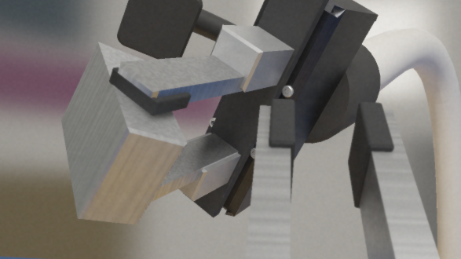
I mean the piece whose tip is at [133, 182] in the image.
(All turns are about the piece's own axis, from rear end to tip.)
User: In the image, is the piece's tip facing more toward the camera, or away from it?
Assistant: Toward

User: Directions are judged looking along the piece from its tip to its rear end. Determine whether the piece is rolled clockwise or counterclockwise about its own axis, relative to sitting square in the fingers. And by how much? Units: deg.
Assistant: 9 deg clockwise
